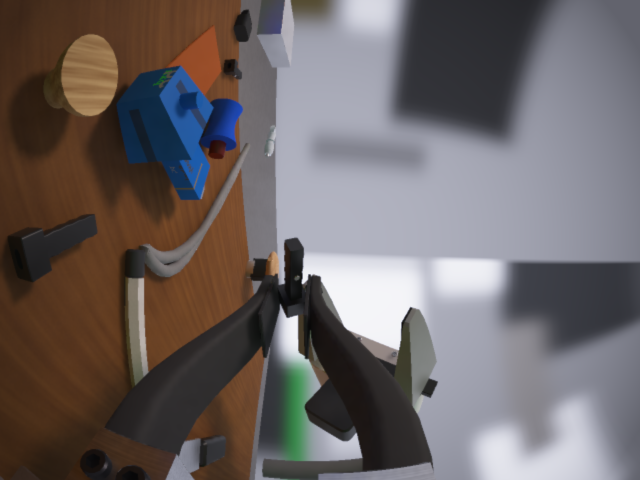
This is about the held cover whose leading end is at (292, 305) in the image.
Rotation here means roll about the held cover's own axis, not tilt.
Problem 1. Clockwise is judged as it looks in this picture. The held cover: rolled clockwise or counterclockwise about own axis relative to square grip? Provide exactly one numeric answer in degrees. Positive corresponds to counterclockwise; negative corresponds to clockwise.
+24
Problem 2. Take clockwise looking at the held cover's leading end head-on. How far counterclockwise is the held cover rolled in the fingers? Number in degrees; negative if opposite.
-24
